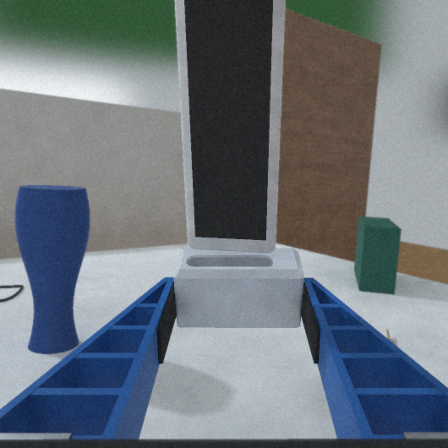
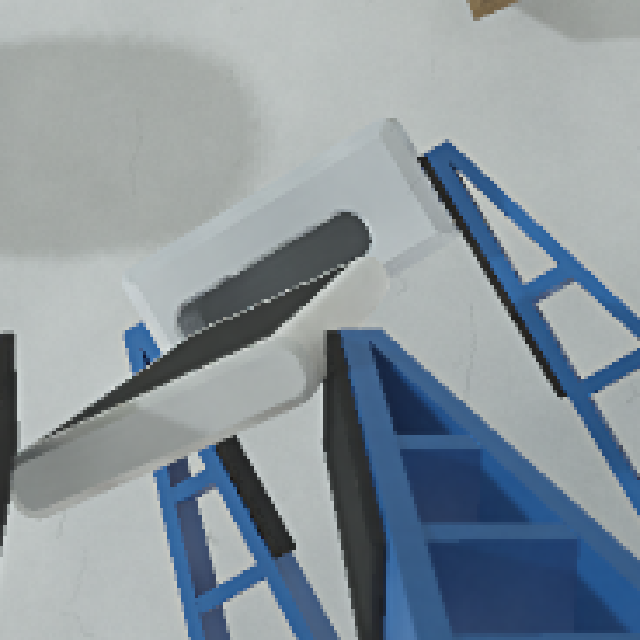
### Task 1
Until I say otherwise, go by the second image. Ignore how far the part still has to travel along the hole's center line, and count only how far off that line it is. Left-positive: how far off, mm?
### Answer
-3 mm
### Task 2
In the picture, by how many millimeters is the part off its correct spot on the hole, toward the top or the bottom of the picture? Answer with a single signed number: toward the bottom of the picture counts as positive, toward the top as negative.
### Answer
+4 mm
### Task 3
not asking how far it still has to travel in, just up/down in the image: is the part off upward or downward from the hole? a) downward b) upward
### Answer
a
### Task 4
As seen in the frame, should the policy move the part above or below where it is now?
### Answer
Above
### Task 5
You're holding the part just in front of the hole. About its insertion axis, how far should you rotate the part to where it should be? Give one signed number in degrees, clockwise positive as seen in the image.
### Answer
-6°
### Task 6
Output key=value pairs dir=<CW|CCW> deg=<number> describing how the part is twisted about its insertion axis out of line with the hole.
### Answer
dir=CW deg=6
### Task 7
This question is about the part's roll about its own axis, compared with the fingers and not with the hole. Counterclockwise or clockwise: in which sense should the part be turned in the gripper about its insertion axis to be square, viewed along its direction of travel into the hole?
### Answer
Clockwise
